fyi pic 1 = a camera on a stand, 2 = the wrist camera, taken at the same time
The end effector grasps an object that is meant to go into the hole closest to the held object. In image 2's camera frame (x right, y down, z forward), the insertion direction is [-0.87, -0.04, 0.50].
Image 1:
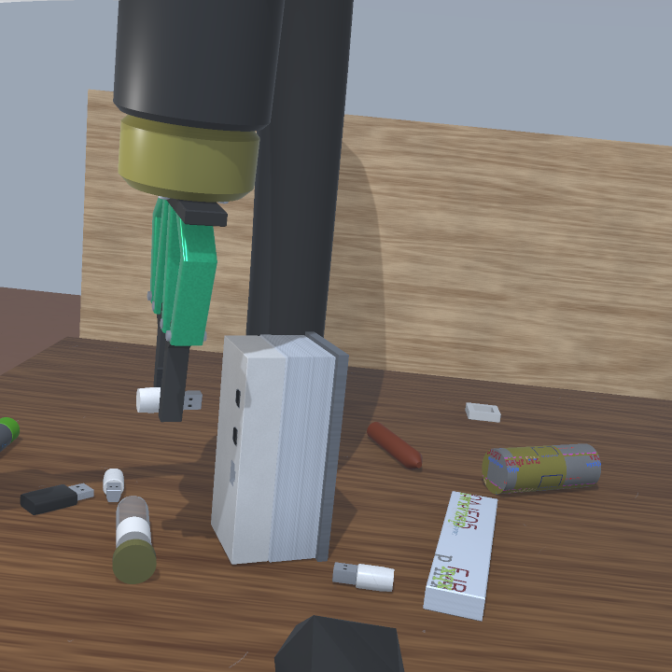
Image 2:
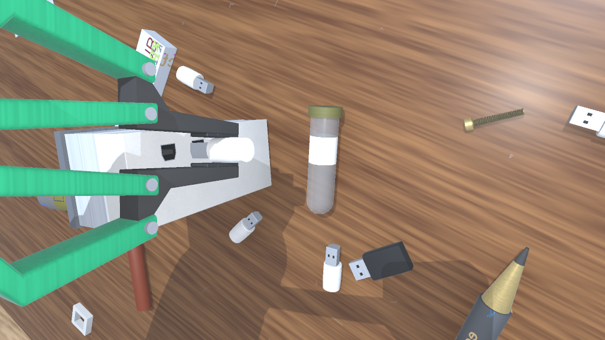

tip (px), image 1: (200, 398)
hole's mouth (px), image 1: (238, 397)
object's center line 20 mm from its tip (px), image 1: (159, 399)
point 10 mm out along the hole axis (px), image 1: (218, 398)
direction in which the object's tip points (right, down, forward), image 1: [0.92, 0.00, 0.39]
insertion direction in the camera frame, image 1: [0.93, 0.01, 0.37]
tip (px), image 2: (196, 150)
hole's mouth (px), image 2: (168, 152)
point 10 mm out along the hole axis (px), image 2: (182, 152)
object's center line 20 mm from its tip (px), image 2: (228, 150)
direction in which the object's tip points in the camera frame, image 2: [-0.87, -0.01, 0.50]
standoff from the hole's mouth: 19.5 mm
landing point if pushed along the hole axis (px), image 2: (168, 150)
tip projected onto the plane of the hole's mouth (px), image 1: (238, 398)
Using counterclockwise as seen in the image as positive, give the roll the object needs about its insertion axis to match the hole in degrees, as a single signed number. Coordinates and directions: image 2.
8
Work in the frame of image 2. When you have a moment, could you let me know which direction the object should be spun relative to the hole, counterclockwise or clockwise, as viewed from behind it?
Counterclockwise
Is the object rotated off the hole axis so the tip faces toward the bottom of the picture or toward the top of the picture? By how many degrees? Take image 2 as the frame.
1 degree down
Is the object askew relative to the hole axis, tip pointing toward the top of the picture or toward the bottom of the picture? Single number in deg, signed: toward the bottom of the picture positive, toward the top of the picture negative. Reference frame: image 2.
1
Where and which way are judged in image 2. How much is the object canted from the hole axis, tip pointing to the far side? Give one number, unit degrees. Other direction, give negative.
0
